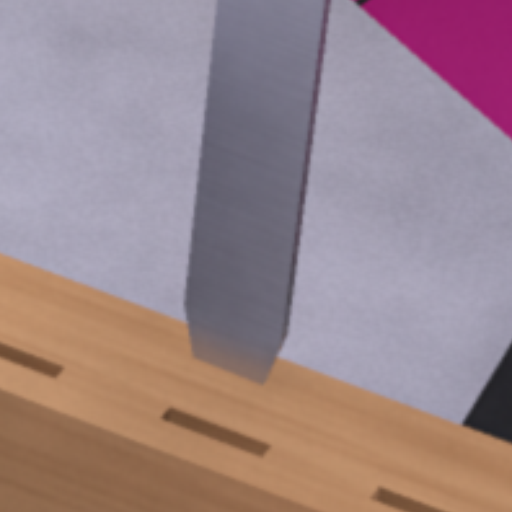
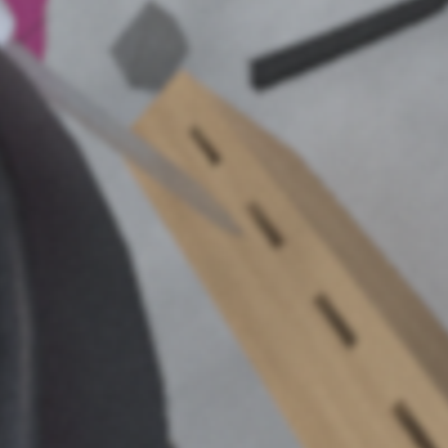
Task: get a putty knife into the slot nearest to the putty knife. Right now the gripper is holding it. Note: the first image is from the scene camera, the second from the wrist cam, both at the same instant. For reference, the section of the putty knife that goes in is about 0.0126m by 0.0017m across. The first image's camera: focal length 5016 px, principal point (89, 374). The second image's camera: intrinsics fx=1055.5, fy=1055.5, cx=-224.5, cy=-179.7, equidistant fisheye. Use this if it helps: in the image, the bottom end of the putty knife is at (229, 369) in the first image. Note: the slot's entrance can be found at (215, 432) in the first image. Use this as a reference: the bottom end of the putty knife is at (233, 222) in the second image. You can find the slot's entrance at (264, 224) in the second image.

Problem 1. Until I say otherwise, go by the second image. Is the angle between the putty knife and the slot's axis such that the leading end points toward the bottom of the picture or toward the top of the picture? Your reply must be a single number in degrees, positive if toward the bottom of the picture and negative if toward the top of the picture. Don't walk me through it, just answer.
4
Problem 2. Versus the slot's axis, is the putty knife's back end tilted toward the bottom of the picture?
No
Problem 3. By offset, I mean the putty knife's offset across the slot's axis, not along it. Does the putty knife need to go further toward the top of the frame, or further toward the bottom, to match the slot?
Further toward the top
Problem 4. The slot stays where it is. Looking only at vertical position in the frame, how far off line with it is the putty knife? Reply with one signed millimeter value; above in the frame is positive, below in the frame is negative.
-2.7 mm
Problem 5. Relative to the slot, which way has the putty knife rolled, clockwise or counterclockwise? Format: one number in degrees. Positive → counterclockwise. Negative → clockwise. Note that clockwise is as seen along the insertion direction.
1
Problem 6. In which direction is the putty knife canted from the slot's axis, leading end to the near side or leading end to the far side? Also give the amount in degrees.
1° to the near side
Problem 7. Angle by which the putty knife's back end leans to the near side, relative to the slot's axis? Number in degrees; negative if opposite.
-1
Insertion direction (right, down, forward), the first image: [-0.06, 0.78, 0.63]
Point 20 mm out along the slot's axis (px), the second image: (203, 186)
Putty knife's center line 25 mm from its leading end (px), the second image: (153, 163)
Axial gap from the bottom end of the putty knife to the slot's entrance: 7.5 mm
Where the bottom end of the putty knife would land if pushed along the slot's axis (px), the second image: (255, 235)
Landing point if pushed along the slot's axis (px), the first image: (224, 418)
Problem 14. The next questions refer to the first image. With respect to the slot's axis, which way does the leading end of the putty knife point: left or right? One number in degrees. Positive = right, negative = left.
-1
